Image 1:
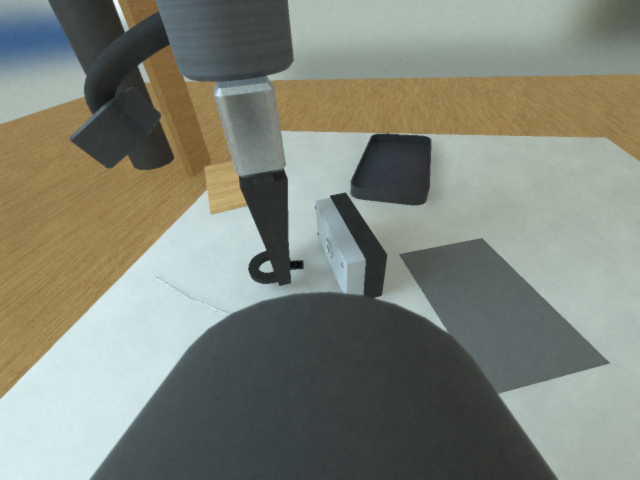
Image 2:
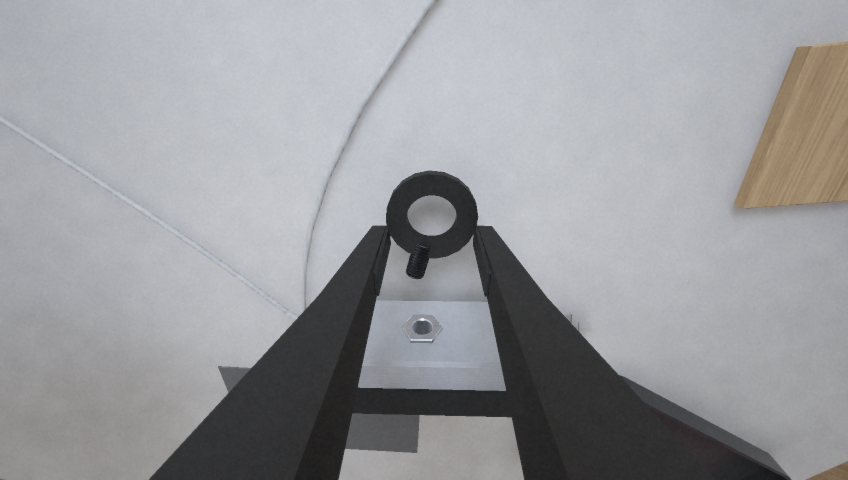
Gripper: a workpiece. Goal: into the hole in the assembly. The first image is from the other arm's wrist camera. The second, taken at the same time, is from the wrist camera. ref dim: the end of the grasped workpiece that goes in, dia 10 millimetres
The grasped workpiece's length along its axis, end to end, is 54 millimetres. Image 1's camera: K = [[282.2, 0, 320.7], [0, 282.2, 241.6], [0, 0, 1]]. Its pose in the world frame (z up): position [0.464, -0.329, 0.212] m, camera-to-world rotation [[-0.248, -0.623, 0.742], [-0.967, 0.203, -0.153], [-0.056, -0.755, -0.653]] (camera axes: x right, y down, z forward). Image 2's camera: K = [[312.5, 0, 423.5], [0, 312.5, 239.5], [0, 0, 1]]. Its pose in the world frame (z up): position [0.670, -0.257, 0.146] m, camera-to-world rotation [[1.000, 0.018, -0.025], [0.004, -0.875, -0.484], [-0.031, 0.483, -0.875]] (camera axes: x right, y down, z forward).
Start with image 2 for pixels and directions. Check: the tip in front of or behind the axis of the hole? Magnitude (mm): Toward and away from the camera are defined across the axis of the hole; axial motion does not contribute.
10.2 mm behind

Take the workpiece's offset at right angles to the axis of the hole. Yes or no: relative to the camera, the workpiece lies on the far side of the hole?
Yes

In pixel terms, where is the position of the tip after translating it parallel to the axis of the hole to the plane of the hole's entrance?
(415, 313)

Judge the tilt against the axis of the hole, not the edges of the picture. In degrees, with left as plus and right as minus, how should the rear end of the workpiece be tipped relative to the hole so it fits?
+15°

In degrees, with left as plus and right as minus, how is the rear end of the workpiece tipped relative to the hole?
-15°

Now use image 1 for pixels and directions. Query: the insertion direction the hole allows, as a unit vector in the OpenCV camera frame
[0.96, -0.21, 0.16]

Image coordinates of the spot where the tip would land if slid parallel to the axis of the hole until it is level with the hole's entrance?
(329, 258)

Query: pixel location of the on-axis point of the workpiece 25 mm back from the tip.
(278, 265)

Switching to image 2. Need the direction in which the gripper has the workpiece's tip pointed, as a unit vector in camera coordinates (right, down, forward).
[-0.25, 0.85, 0.47]

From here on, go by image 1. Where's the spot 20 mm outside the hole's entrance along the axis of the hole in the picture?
(308, 253)

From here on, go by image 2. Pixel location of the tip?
(414, 273)

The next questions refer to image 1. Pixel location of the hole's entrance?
(327, 248)

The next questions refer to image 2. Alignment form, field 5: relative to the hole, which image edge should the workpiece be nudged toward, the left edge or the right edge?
Right edge

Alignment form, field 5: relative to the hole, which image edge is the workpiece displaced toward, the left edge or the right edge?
Left edge

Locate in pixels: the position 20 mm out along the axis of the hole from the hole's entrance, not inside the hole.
(421, 296)

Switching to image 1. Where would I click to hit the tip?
(303, 264)

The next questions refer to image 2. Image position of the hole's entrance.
(422, 326)

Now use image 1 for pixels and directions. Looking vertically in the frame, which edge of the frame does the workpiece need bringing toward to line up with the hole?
The top edge

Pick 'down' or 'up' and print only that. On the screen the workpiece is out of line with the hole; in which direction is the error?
down
